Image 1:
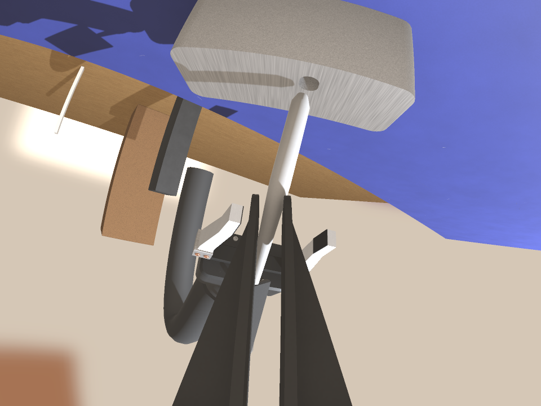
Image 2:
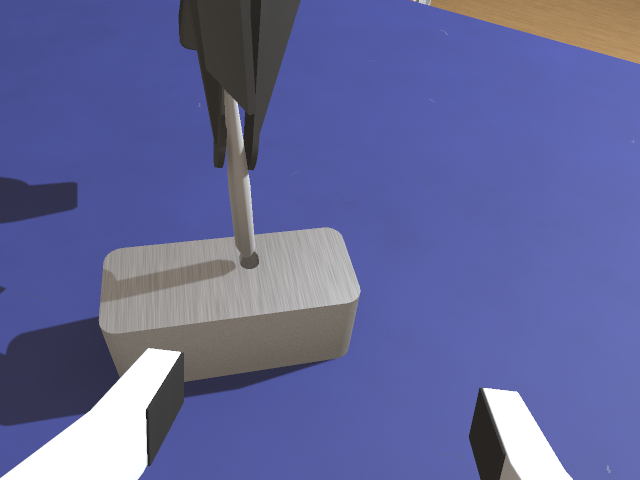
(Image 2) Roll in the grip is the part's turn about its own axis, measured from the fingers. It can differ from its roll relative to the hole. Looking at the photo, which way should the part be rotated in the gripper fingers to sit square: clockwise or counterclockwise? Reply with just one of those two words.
clockwise

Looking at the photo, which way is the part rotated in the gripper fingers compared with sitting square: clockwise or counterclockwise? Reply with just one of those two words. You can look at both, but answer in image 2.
counterclockwise

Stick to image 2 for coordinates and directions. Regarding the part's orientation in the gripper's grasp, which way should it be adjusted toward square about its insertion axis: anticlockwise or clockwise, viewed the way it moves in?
Clockwise

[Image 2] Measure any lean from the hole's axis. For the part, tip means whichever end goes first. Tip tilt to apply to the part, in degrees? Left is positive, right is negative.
+2.3°

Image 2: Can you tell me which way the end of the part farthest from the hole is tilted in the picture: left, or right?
Left

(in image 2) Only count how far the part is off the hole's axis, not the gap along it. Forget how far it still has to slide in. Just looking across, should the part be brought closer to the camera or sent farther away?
farther away

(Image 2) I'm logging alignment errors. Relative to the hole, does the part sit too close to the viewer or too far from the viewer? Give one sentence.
It sits too close to the viewer.

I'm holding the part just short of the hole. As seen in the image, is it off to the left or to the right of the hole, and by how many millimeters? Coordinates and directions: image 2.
To the left, 1.2 mm

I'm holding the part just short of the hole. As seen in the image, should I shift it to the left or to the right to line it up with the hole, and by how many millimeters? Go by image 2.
To the right, 1.2 mm

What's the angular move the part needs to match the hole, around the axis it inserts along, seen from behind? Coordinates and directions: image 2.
19.9 degrees clockwise
